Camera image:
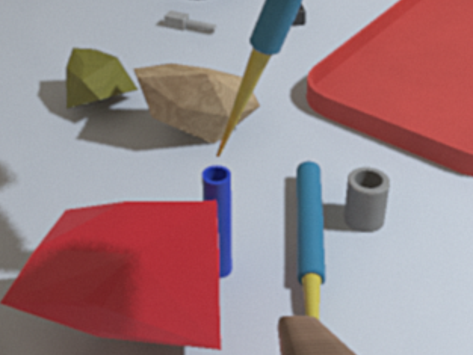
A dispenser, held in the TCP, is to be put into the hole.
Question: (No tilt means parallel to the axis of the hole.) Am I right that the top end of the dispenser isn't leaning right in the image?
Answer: No
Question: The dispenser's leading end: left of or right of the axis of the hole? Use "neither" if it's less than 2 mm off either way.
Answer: neither
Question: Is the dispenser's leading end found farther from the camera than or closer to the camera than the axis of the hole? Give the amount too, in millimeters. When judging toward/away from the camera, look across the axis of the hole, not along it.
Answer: Closer, 0.9 mm
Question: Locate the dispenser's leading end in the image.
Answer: x=217, y=156
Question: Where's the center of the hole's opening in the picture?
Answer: x=216, y=174
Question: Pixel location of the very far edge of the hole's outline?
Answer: x=216, y=167
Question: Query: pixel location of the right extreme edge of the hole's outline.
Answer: x=227, y=174
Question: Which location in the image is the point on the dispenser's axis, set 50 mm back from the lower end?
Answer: x=259, y=57
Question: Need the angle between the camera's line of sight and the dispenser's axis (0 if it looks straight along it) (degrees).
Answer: 55 degrees
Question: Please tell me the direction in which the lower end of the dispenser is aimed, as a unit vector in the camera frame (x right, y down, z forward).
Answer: [-0.27, 0.78, 0.56]
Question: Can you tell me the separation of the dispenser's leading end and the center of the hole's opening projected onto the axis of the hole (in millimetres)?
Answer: 10.6 mm
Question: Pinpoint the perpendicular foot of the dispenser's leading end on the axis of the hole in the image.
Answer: x=216, y=154
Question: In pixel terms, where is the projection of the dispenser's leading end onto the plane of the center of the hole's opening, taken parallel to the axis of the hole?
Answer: x=218, y=175
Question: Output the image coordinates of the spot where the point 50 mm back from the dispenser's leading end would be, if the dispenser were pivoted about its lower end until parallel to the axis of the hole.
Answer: x=215, y=53
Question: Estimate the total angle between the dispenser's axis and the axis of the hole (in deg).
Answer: 20 degrees
